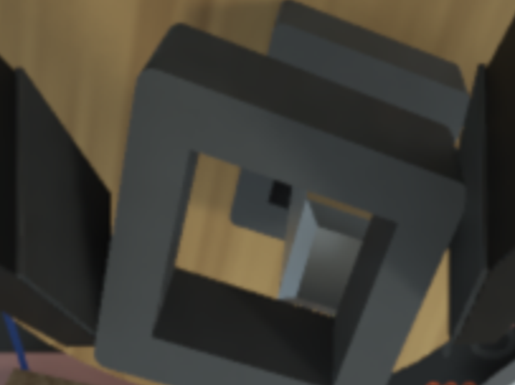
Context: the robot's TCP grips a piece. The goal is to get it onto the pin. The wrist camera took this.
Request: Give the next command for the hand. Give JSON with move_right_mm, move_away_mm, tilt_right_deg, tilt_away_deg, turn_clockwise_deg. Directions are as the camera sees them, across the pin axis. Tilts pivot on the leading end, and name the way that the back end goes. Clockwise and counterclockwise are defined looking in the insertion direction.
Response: {"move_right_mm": 8.2, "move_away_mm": 7.7, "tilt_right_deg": 0, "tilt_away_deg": 0, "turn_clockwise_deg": -1}
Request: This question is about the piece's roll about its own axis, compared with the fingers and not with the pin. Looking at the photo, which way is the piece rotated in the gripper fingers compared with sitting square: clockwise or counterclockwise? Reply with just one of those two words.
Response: clockwise
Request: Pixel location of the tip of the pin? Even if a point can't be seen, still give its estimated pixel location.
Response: (343, 274)
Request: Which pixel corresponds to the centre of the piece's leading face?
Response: (279, 215)
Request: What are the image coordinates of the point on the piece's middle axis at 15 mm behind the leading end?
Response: (269, 275)
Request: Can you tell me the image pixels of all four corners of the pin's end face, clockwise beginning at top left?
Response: (317, 226), (393, 251), (367, 319), (295, 297)
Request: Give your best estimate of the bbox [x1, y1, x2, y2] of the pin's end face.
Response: [295, 226, 393, 319]
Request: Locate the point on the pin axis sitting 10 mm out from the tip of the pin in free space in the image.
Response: (342, 314)
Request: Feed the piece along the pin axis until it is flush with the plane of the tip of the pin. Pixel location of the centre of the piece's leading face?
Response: (280, 206)
